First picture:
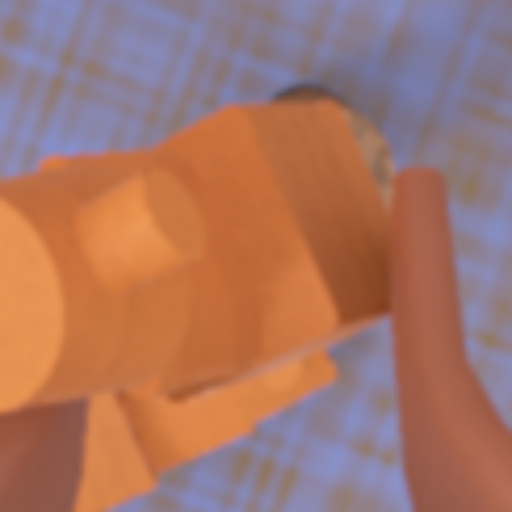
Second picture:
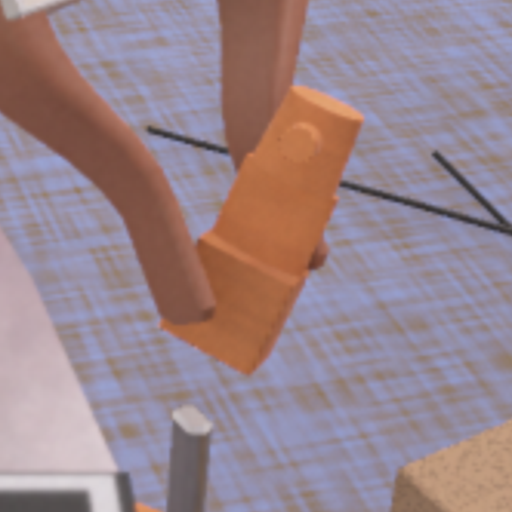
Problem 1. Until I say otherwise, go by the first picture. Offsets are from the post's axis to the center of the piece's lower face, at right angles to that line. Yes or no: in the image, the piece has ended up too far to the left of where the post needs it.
Yes
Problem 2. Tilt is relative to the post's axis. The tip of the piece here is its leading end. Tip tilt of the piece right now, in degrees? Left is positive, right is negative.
-26°
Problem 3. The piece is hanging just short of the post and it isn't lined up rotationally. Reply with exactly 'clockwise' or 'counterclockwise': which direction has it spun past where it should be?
counterclockwise
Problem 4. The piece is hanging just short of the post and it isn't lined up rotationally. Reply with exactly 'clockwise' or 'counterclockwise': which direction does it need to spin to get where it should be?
clockwise
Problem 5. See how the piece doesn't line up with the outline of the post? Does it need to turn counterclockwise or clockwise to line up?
clockwise
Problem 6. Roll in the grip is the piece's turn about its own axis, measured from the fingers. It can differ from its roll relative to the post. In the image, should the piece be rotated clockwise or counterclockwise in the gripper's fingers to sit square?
clockwise
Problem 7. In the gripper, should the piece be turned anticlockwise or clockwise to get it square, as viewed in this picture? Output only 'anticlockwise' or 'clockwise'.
clockwise
